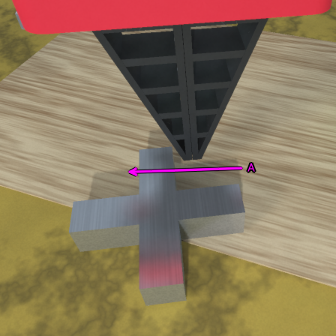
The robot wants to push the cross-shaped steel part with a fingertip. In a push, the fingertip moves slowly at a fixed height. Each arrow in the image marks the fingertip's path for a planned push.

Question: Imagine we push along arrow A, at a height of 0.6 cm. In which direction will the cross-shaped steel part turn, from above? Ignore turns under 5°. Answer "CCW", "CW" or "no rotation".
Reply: CCW
